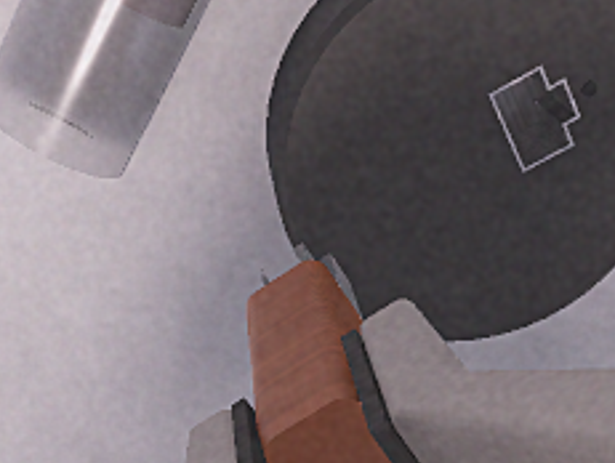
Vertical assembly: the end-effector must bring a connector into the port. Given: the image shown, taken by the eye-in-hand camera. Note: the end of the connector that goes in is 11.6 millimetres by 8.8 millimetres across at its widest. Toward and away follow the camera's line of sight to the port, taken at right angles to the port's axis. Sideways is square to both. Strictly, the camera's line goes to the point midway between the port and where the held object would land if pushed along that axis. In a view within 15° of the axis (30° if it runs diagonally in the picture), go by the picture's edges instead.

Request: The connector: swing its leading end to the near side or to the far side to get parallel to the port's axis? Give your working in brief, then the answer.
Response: Leading end at [305, 289]
30 mm back along its center line: [325, 379]
If it were straight, that would be at [329, 387]
The difference has a component of 8.1 px to the near side
At about 7.96 px/mm, that's 8.1 / 7.96 = 1.0 mm
Its back end leans asin(1.0 / 30) = 2° that way, so its leading end points to the far side
Answer: near side

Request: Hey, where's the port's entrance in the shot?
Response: [531, 120]

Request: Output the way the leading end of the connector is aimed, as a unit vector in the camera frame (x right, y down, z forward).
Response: [0.03, -0.48, 0.88]

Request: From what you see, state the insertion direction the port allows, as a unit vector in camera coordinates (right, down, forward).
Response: [0.01, -0.50, 0.86]

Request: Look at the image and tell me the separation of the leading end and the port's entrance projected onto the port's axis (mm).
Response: 19.5 mm

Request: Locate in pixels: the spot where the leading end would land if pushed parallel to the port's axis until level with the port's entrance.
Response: [293, 241]
